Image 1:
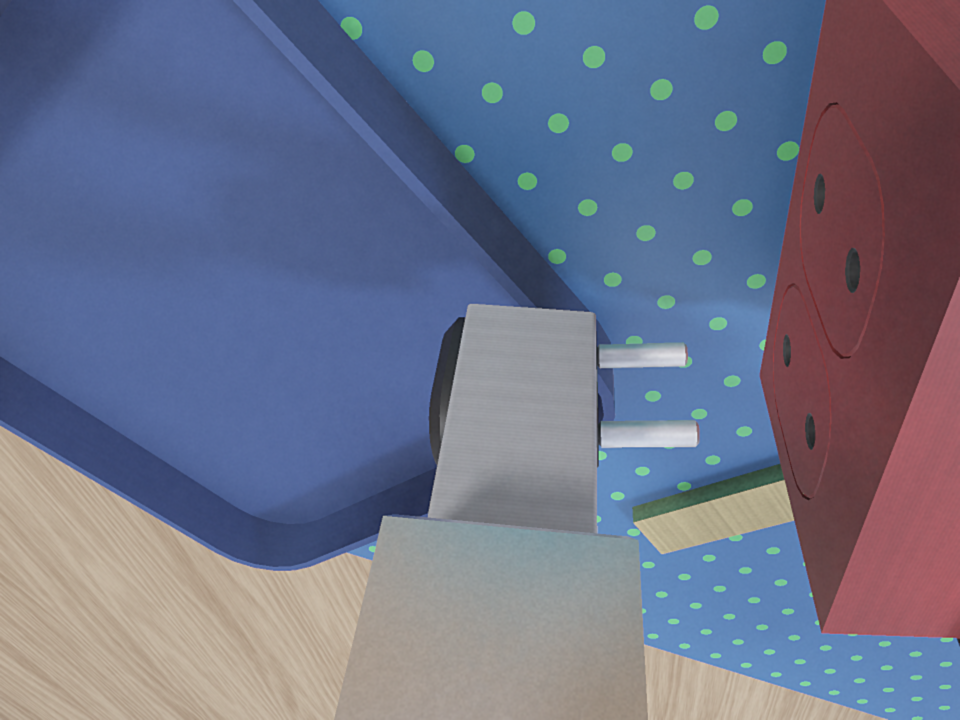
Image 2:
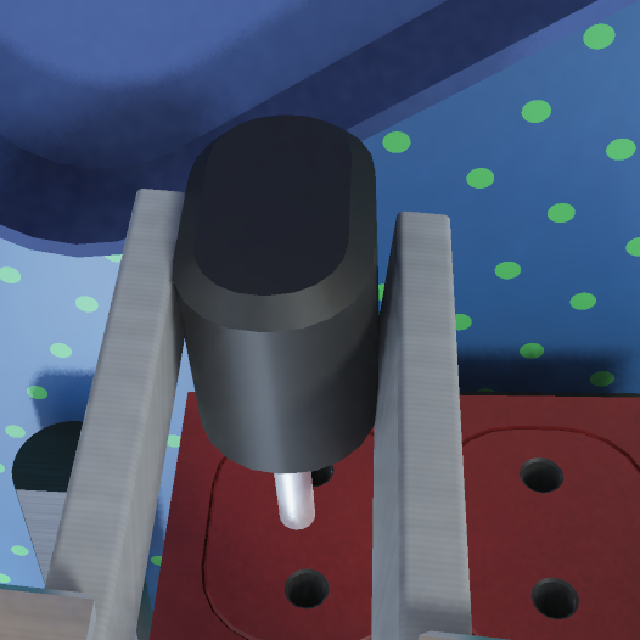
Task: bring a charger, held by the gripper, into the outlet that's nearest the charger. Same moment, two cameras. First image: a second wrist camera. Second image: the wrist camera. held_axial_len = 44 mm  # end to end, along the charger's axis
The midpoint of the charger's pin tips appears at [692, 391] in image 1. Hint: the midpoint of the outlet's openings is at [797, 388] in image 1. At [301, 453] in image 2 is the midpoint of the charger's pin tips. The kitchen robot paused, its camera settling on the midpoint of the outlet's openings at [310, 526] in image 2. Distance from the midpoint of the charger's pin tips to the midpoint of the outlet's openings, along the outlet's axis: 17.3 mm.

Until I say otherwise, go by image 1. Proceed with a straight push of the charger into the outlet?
Yes. It's lined up and straight, so push it straight in.

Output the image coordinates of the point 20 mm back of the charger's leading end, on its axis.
[575, 393]

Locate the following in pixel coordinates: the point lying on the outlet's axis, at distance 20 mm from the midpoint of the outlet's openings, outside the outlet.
[676, 390]

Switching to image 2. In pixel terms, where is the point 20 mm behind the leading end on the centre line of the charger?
[291, 350]

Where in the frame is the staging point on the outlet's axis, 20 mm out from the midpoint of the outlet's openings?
[301, 439]

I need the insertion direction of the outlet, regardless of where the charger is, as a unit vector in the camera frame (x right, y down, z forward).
[0.11, 0.72, 0.68]

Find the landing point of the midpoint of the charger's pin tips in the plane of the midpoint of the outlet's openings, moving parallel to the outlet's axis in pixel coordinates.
[309, 527]

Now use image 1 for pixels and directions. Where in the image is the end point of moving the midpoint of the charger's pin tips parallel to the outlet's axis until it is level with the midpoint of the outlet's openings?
[798, 389]
